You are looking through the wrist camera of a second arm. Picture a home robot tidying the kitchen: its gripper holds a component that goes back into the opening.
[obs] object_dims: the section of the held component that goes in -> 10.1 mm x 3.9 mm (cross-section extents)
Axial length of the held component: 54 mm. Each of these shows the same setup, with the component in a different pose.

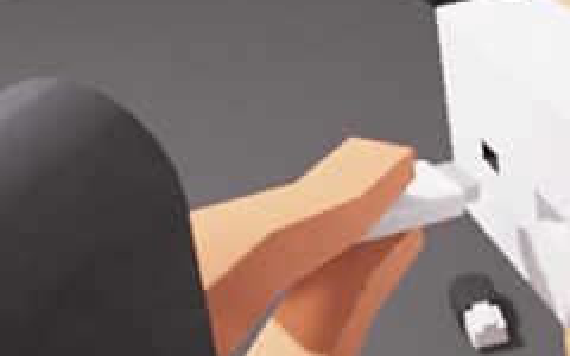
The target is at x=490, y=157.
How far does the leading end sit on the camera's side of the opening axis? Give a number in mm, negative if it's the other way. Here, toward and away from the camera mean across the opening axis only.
9
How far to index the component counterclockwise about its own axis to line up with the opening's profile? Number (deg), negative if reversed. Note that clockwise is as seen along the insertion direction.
9
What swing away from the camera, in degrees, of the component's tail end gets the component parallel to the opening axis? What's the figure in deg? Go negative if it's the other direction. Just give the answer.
20

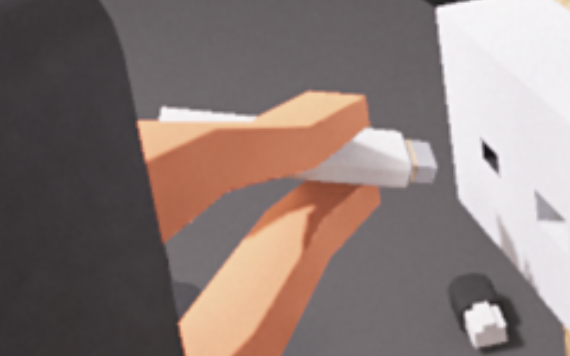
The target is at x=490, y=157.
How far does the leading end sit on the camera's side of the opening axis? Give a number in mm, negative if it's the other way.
-3
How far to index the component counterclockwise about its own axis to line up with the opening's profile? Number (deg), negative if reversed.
10
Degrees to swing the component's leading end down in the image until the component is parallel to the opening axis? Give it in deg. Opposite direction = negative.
-18
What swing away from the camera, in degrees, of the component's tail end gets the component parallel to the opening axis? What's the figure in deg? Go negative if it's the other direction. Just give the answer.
3

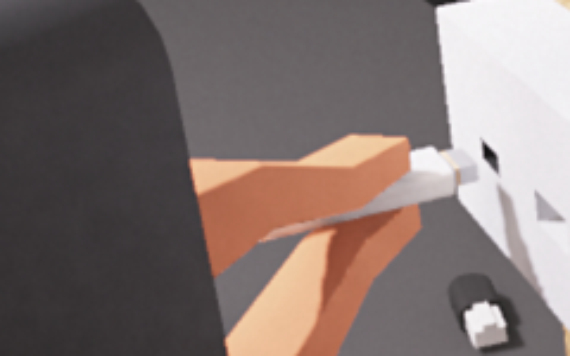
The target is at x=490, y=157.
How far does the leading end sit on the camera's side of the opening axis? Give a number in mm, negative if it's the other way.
3
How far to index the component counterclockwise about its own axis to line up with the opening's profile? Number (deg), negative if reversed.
-1
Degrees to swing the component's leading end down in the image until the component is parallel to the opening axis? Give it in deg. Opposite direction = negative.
0
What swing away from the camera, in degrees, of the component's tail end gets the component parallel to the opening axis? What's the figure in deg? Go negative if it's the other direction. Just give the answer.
0

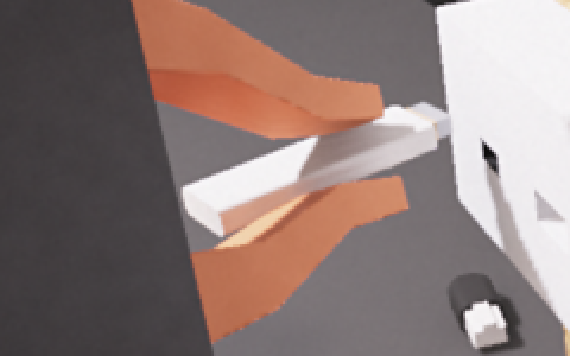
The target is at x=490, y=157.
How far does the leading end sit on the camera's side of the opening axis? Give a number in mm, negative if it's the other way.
-3
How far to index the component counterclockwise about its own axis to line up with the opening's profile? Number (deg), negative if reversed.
2
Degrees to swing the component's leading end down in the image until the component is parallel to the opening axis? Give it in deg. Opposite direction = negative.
8
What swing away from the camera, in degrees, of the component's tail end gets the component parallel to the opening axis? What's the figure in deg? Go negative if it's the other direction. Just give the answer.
15

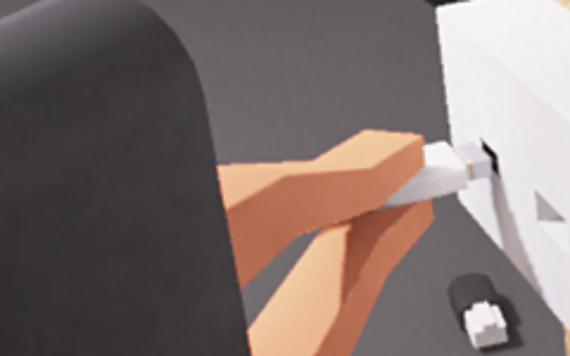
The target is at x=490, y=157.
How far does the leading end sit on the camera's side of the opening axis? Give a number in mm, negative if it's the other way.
0
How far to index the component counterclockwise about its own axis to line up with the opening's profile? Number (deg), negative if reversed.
0
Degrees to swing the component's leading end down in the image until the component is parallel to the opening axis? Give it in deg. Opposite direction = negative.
0
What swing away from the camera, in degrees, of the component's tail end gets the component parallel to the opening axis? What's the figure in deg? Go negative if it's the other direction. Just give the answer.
0

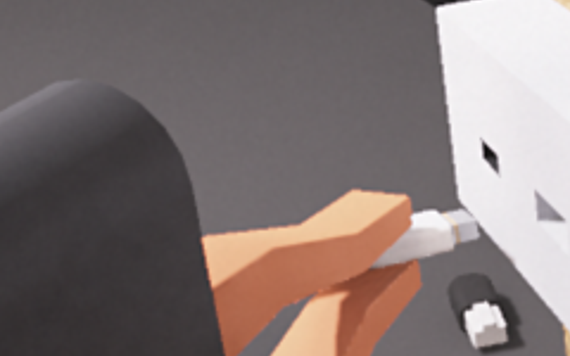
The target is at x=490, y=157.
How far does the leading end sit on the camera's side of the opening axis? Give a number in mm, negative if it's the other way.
-5
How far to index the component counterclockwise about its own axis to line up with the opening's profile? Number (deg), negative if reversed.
-11
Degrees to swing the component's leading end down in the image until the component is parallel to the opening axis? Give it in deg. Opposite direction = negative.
-1
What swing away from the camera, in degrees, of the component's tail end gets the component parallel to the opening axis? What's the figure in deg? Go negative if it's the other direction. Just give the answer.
-2

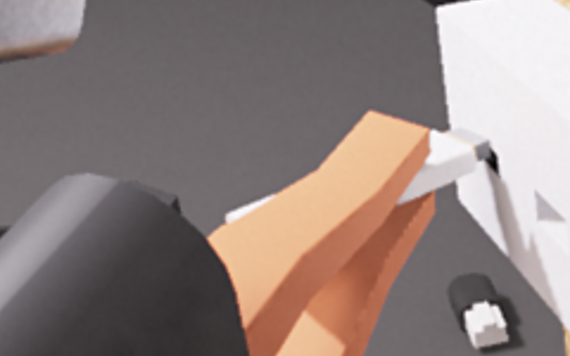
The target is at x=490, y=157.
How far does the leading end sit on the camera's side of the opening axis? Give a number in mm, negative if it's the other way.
-1
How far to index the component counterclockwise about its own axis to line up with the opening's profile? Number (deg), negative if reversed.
1
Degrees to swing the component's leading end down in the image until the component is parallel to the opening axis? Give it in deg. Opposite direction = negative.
9
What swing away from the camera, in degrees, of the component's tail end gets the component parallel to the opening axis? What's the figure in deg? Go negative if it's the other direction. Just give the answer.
17

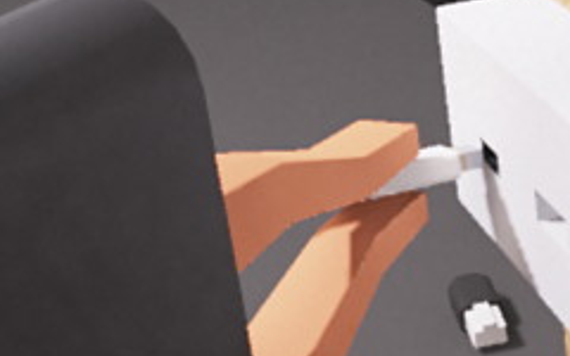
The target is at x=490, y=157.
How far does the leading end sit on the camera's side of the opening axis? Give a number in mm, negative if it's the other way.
-4
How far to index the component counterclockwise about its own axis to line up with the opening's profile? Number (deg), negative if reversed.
-16
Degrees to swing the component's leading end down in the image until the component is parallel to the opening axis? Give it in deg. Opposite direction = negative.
0
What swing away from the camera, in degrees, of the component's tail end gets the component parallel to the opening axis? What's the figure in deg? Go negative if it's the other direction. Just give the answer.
-1
